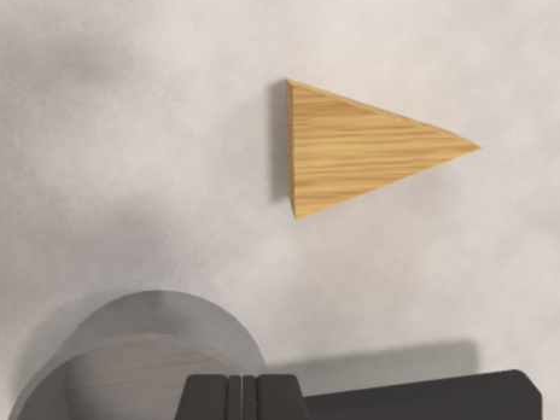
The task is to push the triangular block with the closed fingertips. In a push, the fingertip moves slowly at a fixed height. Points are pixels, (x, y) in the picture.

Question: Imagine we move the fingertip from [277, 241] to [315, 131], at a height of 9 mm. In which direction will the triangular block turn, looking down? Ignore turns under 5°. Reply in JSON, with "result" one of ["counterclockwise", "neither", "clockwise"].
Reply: {"result": "clockwise"}
